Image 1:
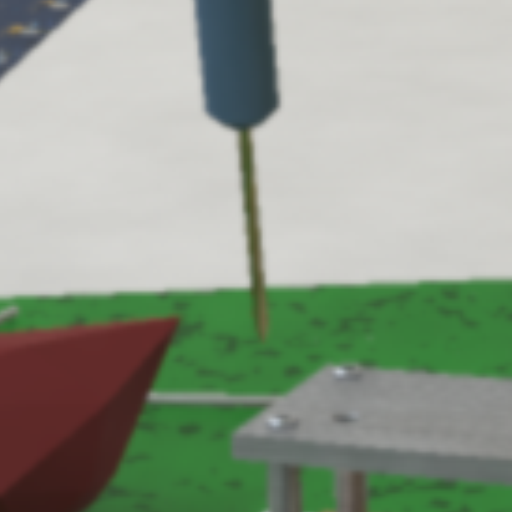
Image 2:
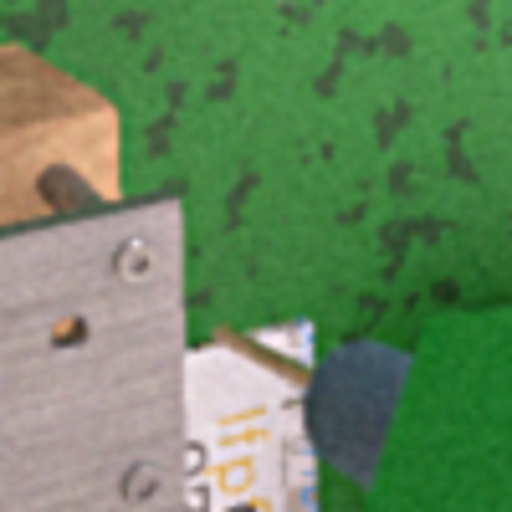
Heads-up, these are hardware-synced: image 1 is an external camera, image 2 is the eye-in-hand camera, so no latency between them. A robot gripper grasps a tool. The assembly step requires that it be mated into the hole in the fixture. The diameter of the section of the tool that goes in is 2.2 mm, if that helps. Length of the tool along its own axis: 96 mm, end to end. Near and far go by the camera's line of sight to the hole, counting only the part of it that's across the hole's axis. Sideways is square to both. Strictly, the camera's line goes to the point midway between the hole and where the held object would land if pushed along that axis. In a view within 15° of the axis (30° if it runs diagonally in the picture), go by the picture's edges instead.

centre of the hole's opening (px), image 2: (69, 334)
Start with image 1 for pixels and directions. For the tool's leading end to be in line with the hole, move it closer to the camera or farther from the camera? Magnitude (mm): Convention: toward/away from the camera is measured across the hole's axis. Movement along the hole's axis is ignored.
closer, 3 mm
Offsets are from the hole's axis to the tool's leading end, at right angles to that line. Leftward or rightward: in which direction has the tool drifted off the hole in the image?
Leftward
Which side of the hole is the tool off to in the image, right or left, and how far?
Left, 12 mm
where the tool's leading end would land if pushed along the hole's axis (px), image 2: (174, 291)
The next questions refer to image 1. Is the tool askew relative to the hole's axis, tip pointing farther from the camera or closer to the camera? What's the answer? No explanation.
farther
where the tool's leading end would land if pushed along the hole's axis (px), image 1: (266, 413)
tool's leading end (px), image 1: (263, 343)
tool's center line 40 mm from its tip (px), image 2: (371, 411)
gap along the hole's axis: 11 mm
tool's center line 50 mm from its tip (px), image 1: (234, 19)
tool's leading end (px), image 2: (214, 331)
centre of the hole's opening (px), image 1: (346, 417)
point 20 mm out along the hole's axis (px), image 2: (140, 419)
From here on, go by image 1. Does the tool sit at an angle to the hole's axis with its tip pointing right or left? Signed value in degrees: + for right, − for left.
2
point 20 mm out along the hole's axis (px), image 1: (342, 282)
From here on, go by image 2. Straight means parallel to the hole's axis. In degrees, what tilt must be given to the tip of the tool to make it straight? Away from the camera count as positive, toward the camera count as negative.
-15°
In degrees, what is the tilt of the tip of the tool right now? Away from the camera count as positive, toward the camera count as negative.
+15°
